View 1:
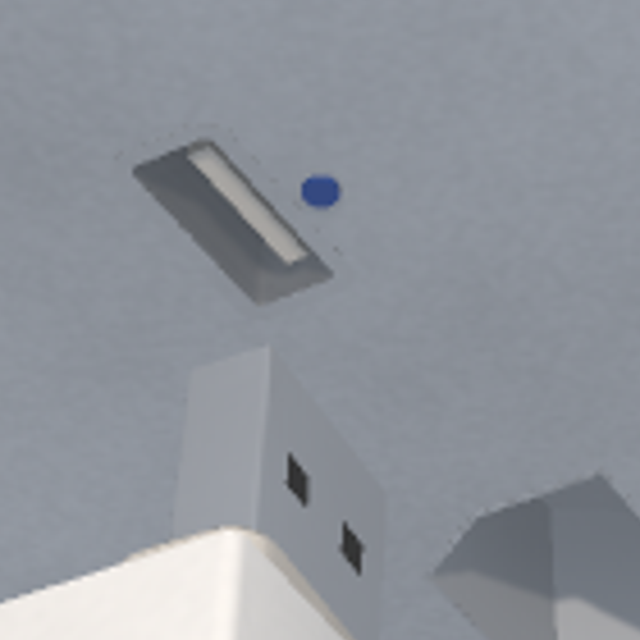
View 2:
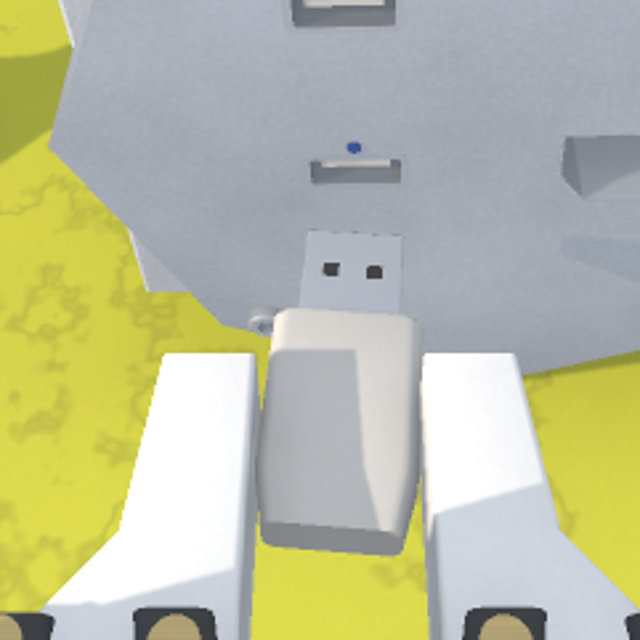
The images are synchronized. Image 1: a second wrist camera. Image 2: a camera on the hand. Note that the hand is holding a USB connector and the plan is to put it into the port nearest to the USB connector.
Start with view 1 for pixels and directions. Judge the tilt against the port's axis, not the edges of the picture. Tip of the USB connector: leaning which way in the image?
Right

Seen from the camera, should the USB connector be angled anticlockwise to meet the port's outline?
Yes

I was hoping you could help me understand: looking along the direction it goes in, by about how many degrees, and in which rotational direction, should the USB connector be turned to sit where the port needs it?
3° counterclockwise

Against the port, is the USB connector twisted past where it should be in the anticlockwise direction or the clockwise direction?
clockwise

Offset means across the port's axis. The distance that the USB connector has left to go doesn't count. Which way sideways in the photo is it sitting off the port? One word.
right

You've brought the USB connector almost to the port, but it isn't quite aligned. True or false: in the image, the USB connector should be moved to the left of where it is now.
True

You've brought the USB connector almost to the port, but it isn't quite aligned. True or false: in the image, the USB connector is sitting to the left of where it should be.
False

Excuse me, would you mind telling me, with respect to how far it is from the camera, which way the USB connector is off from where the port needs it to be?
Too near the camera

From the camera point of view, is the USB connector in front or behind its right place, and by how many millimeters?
In front, 1.6 mm
